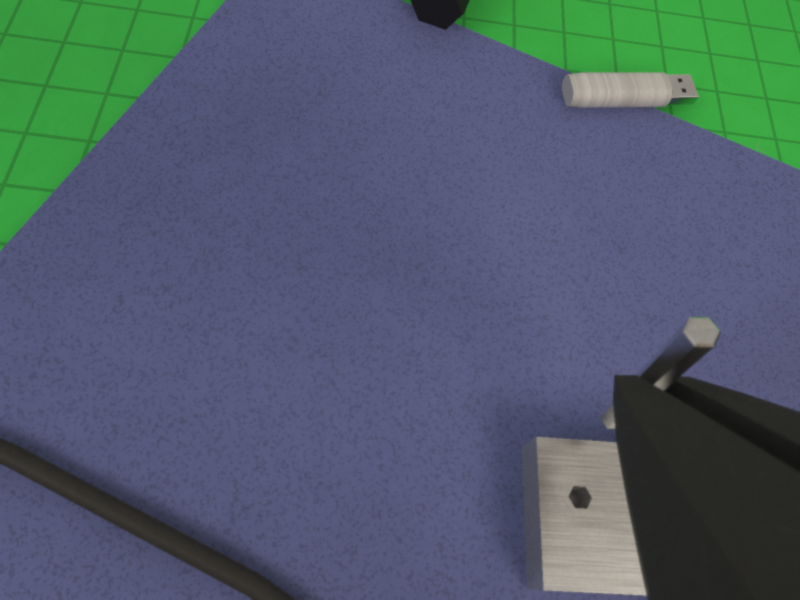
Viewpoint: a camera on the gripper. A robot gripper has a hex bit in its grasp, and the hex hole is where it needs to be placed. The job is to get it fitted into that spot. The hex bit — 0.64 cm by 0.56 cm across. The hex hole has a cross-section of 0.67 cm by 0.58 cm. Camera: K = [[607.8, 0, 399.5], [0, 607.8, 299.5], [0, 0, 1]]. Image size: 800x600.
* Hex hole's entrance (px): [580, 497]
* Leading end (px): [611, 418]
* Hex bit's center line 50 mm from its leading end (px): [676, 356]
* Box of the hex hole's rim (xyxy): [568, 485, 591, 508]
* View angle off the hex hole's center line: 23 degrees
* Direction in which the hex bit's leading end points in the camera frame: [0.07, 0.42, 0.91]
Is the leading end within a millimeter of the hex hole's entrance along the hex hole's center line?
No
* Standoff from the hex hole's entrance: 12.6 mm
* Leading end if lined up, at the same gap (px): [598, 491]
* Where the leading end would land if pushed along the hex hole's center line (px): [593, 428]
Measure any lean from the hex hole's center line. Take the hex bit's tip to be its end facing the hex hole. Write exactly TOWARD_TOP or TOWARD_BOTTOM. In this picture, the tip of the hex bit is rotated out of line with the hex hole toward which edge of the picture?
TOWARD_BOTTOM
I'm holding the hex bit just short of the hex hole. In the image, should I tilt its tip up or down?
Up
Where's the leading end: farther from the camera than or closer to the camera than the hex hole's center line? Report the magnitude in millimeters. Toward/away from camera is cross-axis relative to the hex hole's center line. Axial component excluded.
Farther, 12.9 mm
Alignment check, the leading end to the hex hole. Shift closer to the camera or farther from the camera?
Closer
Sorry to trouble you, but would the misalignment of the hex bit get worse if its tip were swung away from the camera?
Yes
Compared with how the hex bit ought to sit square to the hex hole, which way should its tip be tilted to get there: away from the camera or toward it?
Toward it
